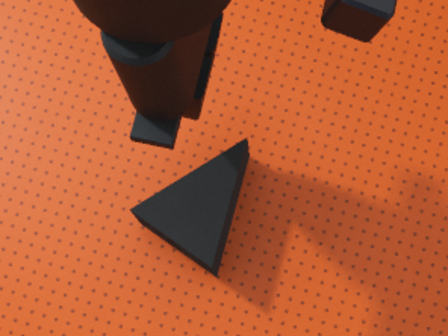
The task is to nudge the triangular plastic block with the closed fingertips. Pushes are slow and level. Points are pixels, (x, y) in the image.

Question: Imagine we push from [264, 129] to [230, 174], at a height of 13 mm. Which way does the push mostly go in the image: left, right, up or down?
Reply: down

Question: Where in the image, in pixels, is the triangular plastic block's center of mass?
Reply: [199, 211]

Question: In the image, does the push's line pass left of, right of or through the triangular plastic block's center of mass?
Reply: Through it

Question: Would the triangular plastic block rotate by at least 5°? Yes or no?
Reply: No
